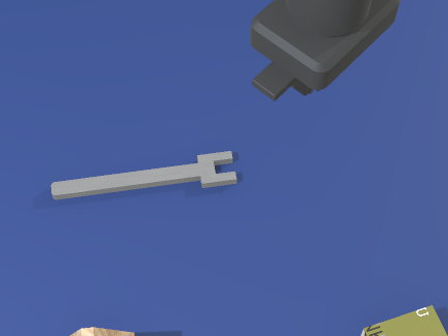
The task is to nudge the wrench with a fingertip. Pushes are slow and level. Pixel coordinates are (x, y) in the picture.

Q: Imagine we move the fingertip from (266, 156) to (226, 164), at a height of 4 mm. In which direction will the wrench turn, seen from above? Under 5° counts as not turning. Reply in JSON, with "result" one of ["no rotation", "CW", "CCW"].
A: {"result": "no rotation"}
